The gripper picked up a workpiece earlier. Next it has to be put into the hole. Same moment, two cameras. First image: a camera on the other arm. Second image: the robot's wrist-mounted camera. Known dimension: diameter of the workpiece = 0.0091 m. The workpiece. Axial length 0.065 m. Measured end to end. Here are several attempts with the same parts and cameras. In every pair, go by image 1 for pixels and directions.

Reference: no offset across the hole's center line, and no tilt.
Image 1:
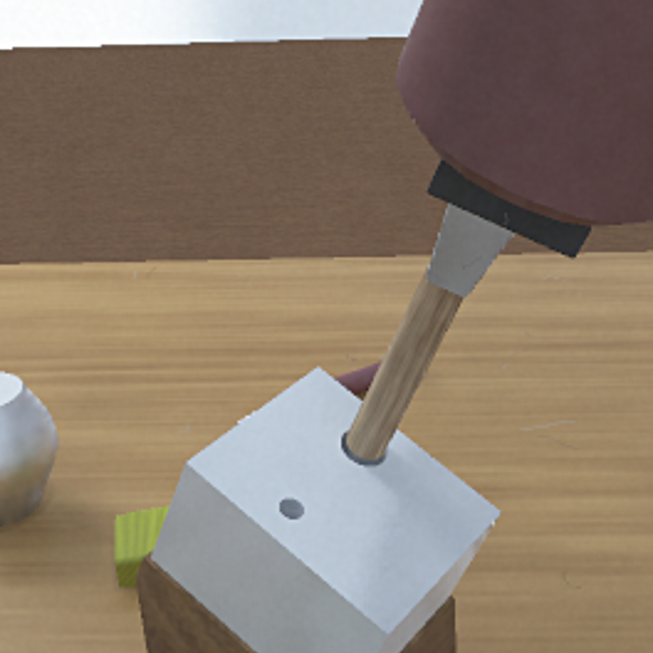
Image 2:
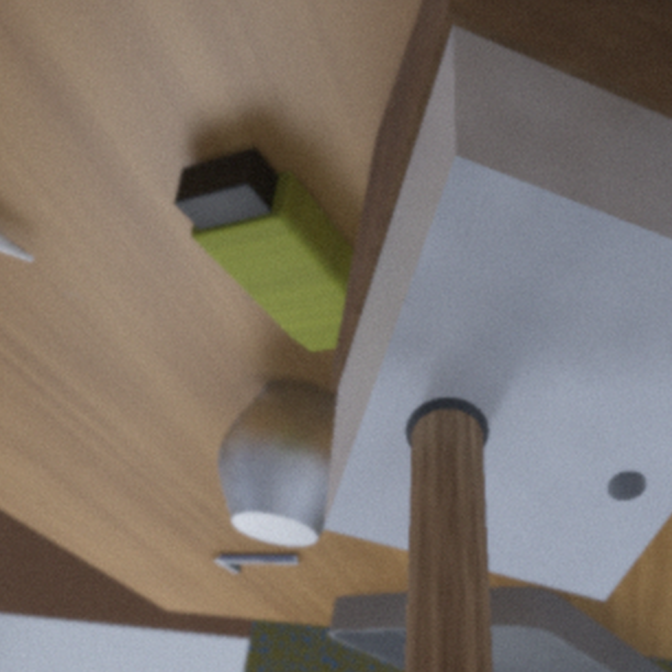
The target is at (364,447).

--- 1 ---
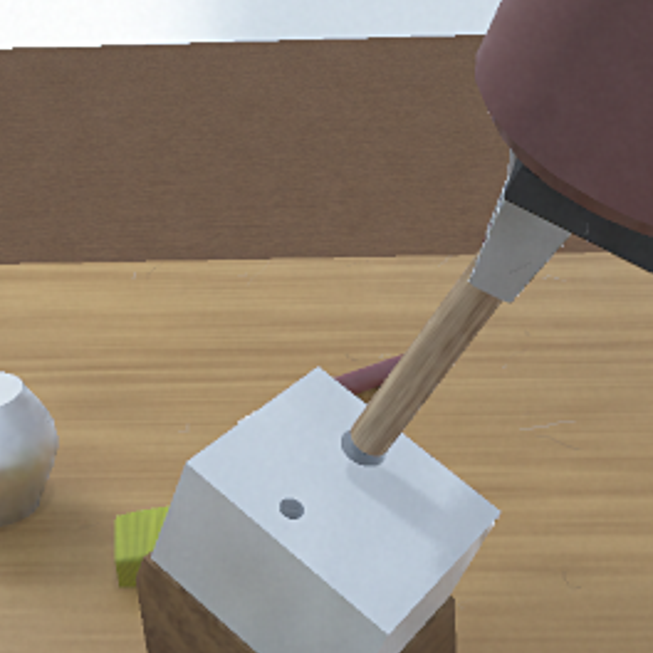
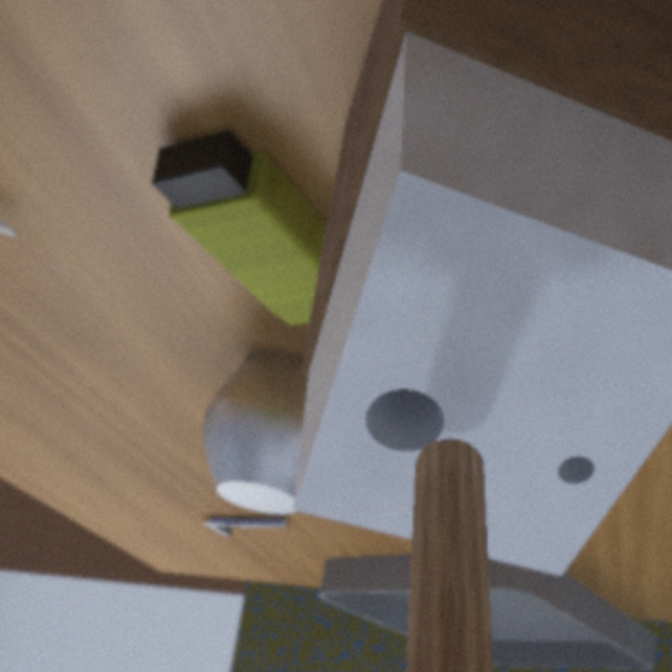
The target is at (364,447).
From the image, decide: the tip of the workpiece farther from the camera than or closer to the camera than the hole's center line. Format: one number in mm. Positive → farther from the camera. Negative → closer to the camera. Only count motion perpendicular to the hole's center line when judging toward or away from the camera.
-6.0
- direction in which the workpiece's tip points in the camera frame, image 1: [-0.47, 0.68, 0.57]

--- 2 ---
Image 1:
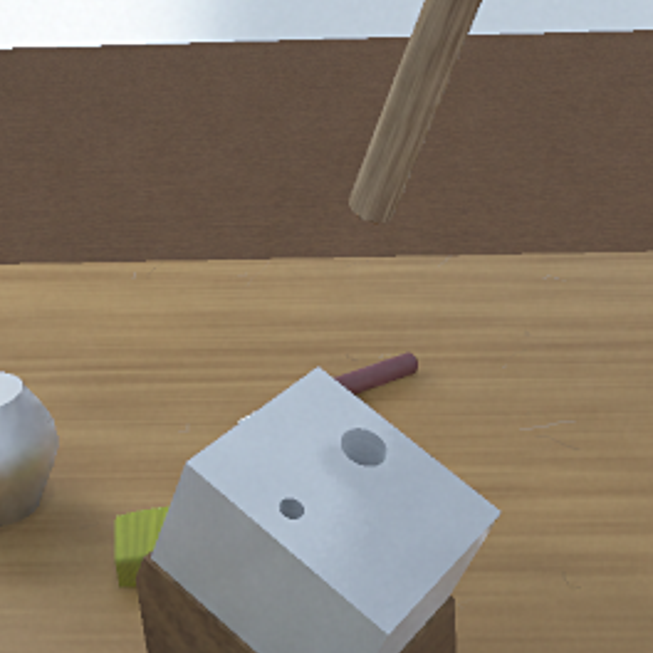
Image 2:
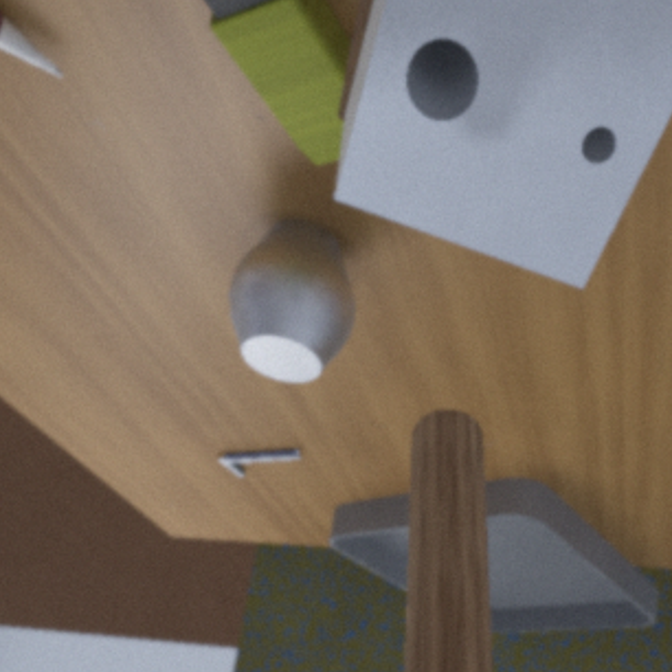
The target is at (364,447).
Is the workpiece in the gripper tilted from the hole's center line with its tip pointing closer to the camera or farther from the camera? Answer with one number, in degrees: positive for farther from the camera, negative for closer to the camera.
0
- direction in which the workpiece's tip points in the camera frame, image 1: [-0.33, 0.75, 0.58]

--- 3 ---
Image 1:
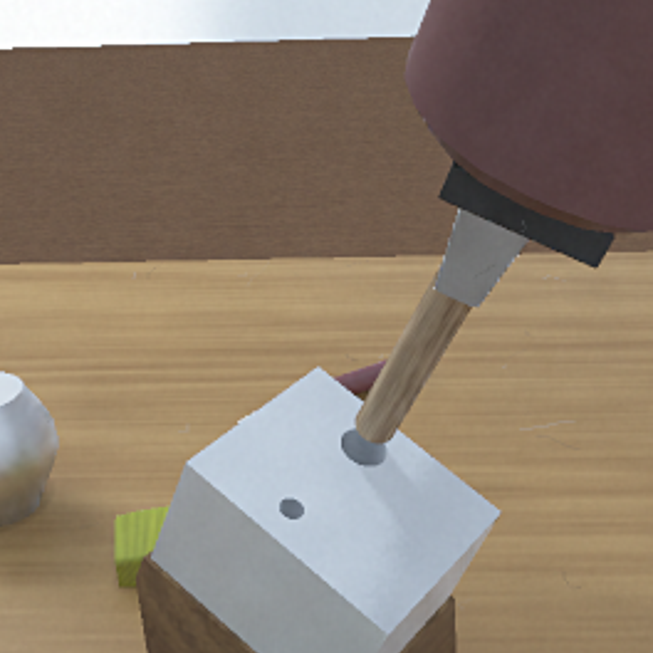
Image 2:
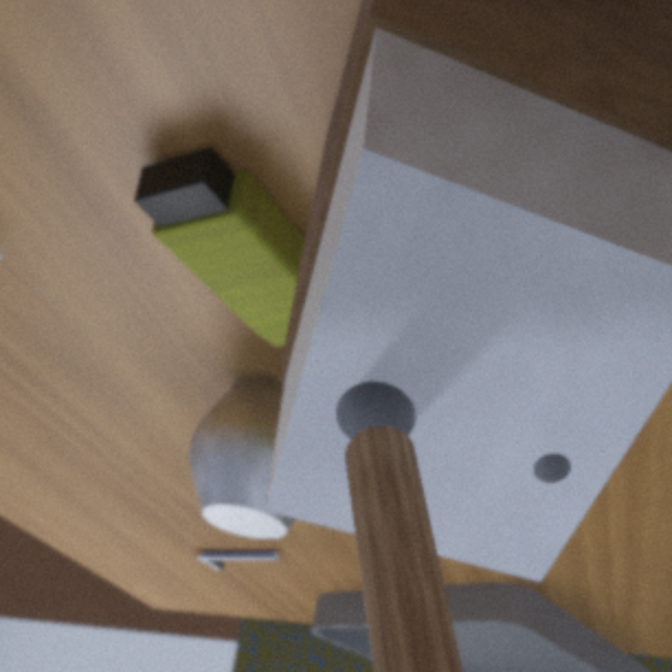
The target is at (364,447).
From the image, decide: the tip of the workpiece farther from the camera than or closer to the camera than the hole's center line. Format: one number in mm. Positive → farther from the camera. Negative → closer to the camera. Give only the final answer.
-0.7
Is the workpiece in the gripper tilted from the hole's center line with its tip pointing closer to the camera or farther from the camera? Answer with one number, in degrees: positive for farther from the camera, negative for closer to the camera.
+9
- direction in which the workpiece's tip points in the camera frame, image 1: [-0.34, 0.63, 0.70]

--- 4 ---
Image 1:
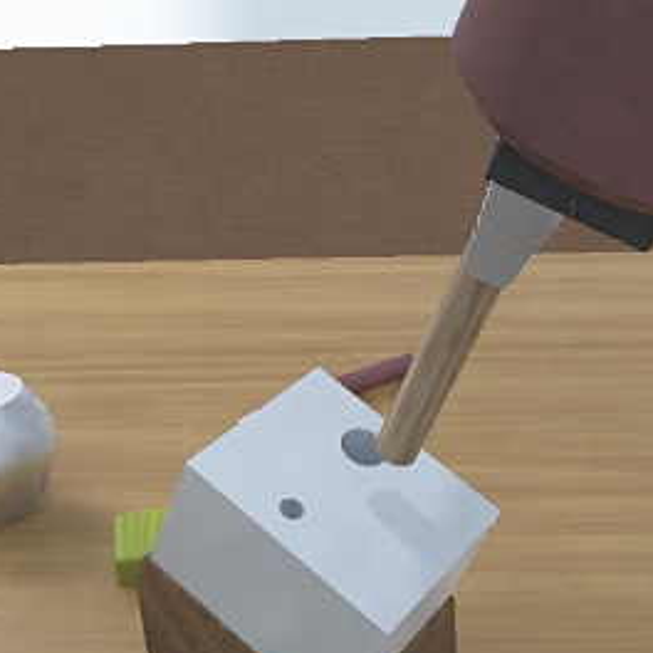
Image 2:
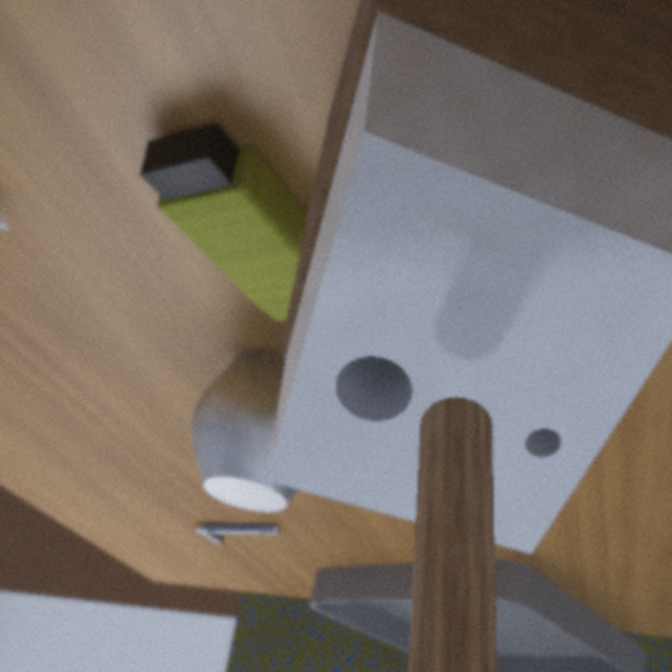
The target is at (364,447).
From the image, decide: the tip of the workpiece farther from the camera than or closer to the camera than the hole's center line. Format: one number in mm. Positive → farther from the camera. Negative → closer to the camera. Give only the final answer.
-10.9
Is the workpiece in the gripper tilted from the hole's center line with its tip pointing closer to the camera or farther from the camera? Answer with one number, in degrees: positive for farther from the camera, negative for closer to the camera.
0
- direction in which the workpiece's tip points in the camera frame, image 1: [-0.33, 0.75, 0.57]
